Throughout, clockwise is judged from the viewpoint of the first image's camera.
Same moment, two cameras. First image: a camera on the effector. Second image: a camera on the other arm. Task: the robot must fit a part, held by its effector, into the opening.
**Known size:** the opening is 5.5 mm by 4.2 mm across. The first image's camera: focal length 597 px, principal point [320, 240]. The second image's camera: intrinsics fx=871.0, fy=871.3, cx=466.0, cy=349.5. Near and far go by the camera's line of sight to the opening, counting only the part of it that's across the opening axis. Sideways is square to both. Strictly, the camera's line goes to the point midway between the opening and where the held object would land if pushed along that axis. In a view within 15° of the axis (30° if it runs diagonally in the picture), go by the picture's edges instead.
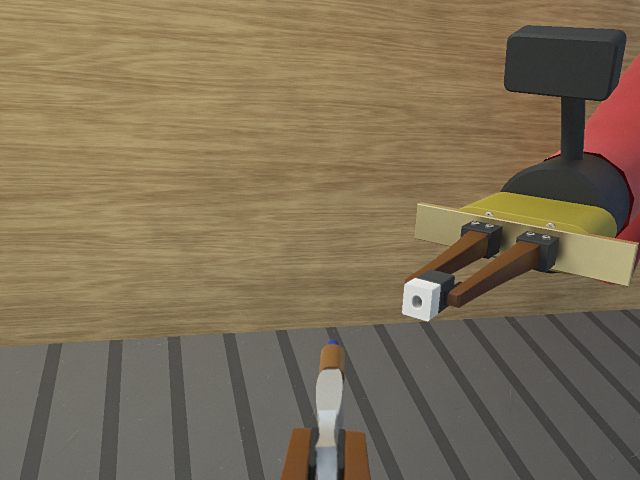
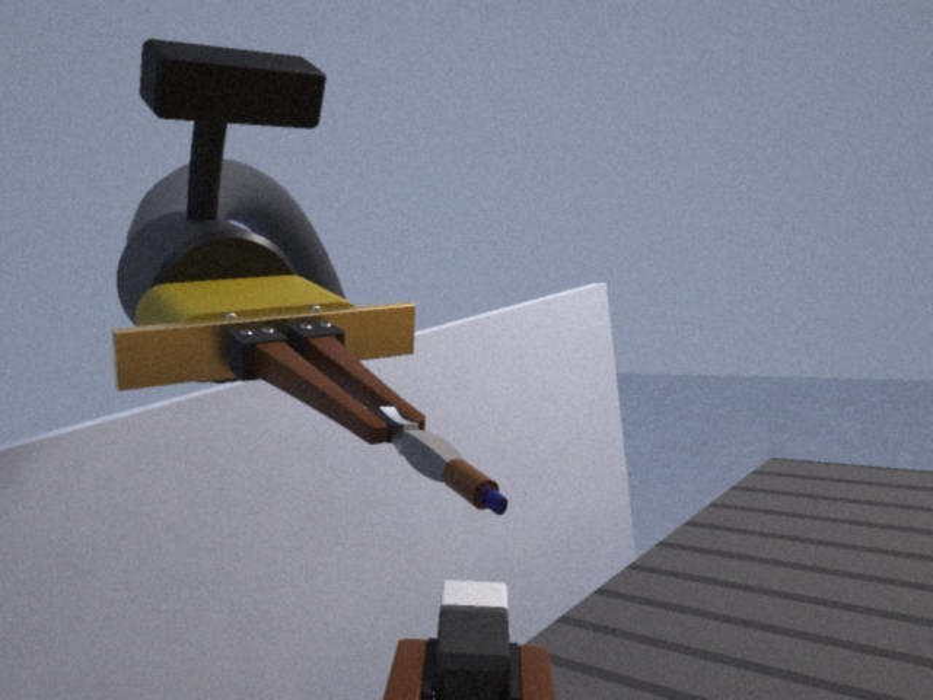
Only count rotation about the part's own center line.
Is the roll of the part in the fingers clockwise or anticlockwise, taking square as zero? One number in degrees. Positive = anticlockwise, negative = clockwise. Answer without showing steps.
7
